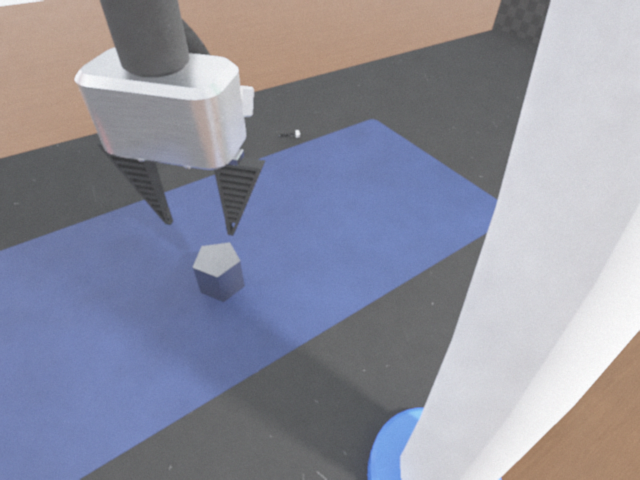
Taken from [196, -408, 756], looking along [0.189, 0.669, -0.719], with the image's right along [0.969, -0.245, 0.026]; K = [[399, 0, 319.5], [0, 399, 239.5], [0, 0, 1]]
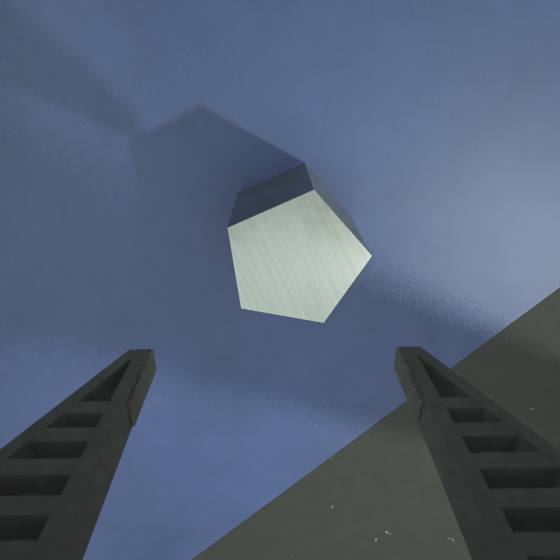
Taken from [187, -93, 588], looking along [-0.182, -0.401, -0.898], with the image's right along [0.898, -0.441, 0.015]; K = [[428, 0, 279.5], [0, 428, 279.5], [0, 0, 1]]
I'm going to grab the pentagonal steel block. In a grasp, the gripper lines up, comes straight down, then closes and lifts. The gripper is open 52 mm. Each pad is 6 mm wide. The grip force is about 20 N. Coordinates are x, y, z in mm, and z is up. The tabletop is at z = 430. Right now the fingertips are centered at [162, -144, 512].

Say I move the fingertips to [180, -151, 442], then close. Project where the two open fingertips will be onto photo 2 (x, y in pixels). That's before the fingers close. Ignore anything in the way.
[254, 240] and [398, 239]

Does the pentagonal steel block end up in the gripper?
No

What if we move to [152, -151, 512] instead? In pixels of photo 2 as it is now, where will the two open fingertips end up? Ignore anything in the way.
[137, 400] and [364, 398]

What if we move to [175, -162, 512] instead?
[249, 395] and [476, 393]
